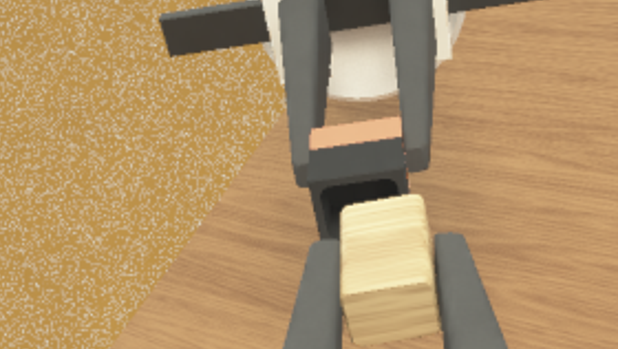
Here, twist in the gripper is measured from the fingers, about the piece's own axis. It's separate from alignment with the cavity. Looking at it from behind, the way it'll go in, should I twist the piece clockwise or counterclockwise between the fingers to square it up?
clockwise

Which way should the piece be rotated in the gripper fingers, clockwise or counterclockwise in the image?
Clockwise

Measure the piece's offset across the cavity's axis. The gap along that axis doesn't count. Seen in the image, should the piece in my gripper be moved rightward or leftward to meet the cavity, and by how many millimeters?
Leftward, 4.8 mm

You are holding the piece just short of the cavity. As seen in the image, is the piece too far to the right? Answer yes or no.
Yes

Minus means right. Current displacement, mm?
-4.8 mm

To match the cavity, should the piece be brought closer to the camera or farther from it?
Farther

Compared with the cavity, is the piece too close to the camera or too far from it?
Too close

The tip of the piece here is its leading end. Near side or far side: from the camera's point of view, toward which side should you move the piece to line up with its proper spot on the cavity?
Far side
